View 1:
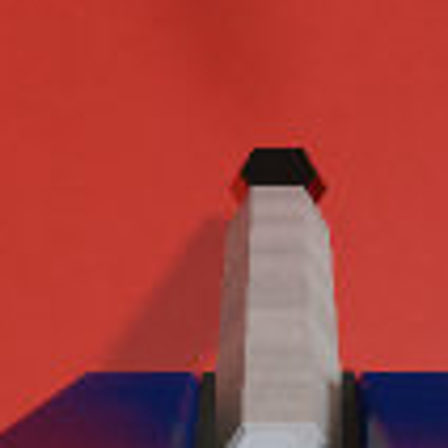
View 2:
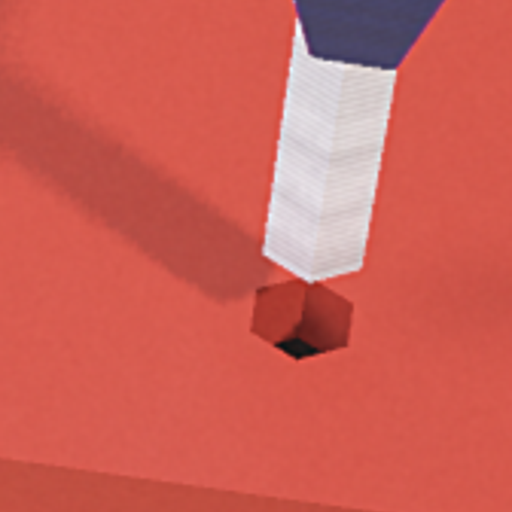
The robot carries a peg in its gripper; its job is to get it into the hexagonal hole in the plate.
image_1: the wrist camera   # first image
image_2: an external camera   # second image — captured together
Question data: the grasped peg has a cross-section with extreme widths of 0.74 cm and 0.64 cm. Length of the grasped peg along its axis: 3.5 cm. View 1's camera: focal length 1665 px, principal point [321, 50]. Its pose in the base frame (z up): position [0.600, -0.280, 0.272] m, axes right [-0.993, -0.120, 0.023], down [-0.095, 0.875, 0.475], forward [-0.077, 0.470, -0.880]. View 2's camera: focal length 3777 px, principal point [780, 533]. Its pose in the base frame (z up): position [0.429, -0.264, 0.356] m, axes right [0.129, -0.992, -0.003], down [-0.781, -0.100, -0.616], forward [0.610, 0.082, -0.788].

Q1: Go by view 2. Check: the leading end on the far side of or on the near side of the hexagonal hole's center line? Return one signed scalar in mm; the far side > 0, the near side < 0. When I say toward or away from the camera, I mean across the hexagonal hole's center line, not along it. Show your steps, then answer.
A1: View 2: leading end at [314, 244], hexagonal hole at [302, 317]
View 1: leading end at [277, 225], hexagonal hole at [278, 188]
Let g be the gap along the axis, d the offset away from view 2's camera, and s the offset to the right in view 2
s ≈ 0.0 mm
In view 2 it looks 4.9 mm out along the axis: 0.65 g + 0.76 d = 4.9
In view 1 it looks 0.0 mm across the axis (right is positive): -1.0 d + 0.02 s = 0.0
Solving: g = 7.5 mm, d = 0.0 mm
So: 0.0
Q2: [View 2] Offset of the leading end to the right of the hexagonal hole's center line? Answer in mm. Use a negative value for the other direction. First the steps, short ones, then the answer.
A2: Leading end at [314, 244], hexagonal hole at [302, 317]
Gap along the axis ≈ 7.5 mm
Pushed straight in, it lands at [302, 317]
Its miss has a component of 0.1 px right
Scale that way ≈ 14.95 px/mm
Offset = 0.1 / 14.95 = 0.0 mm
So: 0.0
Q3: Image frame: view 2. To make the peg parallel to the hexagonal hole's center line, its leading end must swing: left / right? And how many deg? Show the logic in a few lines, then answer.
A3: Leading end at [314, 244]
10 mm back along its center line: [331, 140]
If it were straight, that would be at [331, 140]
The difference has a component of 0.0 px left
At about 15.79 px/mm, that's 0.0 / 15.79 = 0.0 mm
Its back end leans asin(0.0 / 10) = 0° that way
So: 0°
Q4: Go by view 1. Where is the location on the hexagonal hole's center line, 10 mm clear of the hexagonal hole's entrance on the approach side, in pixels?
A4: [278, 239]
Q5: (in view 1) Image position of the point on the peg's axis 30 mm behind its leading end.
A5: [277, 433]
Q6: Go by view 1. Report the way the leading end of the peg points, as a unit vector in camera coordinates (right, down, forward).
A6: [-0.02, -0.29, 0.96]
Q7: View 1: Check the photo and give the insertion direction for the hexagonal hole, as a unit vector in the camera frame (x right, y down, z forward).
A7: [-0.02, -0.29, 0.96]
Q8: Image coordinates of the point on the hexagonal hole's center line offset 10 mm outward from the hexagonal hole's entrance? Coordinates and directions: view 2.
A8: [318, 219]
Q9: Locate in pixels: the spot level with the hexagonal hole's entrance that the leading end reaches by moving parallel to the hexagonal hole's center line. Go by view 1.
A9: [277, 188]
